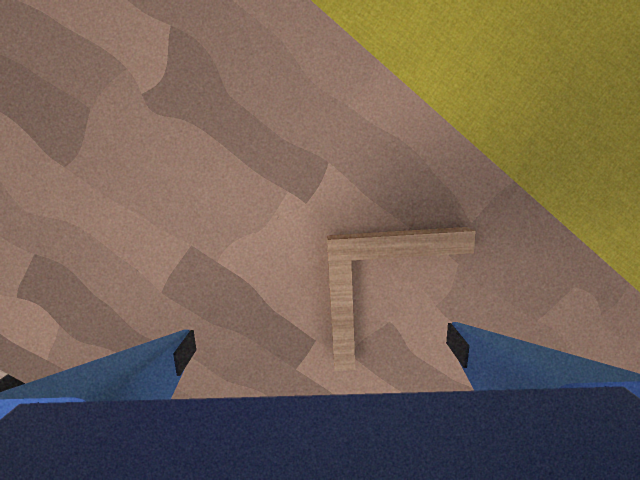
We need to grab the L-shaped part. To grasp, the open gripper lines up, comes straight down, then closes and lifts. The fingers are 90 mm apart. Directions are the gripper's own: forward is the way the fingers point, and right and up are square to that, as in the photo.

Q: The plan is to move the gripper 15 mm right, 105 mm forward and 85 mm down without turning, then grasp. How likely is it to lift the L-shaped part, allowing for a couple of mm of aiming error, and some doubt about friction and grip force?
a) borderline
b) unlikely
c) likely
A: c
